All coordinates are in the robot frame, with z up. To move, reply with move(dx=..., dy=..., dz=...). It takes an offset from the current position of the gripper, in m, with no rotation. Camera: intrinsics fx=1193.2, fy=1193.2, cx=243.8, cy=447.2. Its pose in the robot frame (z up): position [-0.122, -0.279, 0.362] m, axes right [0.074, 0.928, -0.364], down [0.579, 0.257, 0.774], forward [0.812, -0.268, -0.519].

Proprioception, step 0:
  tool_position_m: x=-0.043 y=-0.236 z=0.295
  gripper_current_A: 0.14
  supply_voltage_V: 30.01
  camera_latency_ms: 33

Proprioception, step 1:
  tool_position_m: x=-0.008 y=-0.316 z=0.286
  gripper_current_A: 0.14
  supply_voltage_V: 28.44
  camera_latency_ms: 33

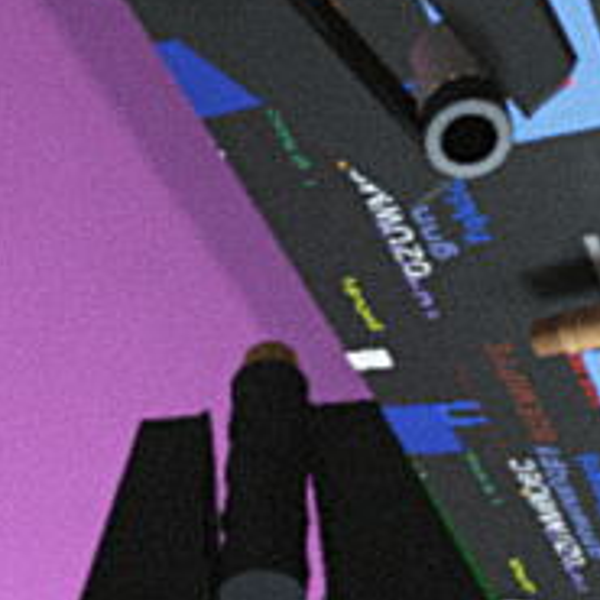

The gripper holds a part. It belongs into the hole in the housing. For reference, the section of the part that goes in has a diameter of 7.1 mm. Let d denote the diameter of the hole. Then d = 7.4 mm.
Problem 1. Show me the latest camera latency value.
33 ms
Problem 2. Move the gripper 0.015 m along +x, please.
move(dx=0.015, dy=0.000, dz=0.000)
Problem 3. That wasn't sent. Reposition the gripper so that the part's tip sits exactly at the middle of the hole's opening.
move(dx=-0.013, dy=0.015, dz=-0.032)
